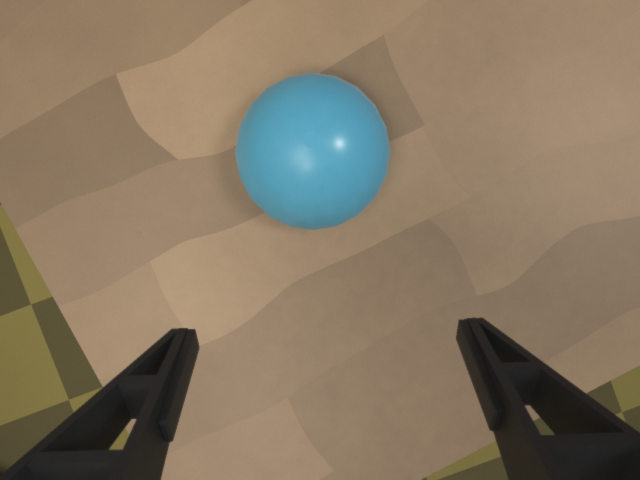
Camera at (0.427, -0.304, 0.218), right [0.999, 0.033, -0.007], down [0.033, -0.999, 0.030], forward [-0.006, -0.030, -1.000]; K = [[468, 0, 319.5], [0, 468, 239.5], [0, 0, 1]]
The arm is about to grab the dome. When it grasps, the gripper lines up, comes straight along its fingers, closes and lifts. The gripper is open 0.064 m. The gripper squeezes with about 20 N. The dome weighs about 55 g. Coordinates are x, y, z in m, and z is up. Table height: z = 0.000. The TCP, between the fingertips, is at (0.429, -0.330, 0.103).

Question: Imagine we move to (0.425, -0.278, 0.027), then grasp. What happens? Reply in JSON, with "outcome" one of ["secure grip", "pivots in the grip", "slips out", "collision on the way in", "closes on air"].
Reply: {"outcome": "slips out"}

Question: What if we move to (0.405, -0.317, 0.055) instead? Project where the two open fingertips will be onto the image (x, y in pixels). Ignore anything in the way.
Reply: (168, 265) and (351, 258)

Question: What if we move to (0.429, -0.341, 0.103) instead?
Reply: (196, 381) and (454, 372)

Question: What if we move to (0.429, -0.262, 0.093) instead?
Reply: (214, 71) and (456, 61)

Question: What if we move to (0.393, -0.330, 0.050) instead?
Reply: (138, 299) and (315, 293)
